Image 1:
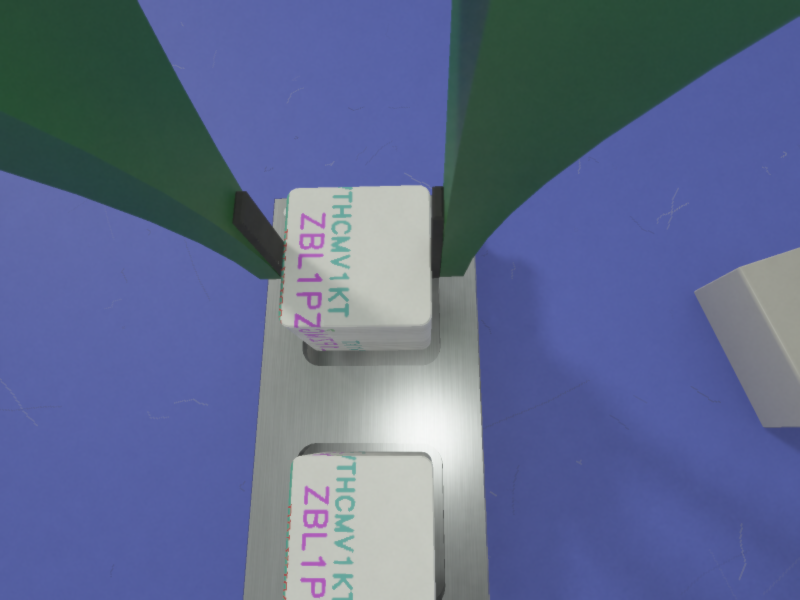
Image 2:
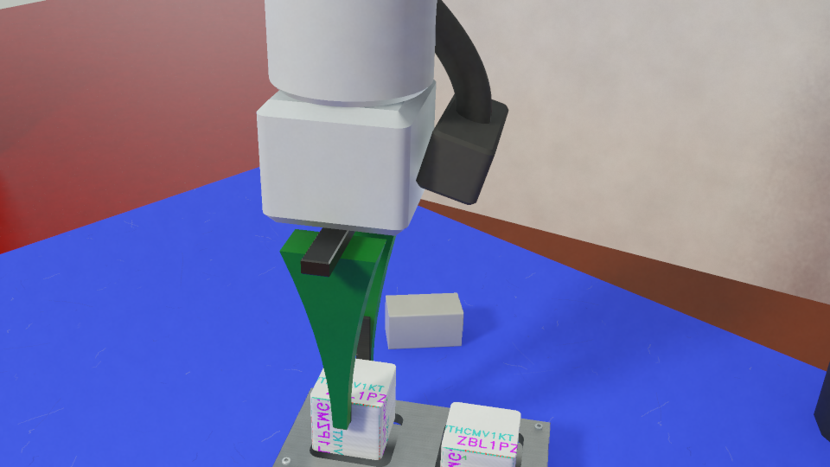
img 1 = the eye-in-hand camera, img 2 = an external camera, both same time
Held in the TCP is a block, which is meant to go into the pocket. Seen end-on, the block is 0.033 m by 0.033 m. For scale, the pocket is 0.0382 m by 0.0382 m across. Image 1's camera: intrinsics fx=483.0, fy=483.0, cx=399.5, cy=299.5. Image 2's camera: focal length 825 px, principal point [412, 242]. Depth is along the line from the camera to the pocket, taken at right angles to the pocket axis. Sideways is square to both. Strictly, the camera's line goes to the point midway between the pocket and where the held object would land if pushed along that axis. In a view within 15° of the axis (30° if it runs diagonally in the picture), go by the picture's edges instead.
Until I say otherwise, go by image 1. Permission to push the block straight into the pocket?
Yes. It's lined up and straight, so push it straight in.
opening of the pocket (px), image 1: [371, 298]
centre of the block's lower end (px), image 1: [371, 292]
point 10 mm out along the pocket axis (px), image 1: [367, 288]
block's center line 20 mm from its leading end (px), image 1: [362, 269]
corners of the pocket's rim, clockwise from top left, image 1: [308, 237], [438, 234], [440, 365], [301, 366]
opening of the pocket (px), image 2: [357, 434]
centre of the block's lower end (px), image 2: [354, 432]
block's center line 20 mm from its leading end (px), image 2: [354, 398]
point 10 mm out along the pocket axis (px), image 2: [357, 417]
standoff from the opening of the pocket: 1.2 mm
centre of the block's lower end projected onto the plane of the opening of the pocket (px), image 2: [354, 434]
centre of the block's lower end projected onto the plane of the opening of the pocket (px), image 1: [371, 293]
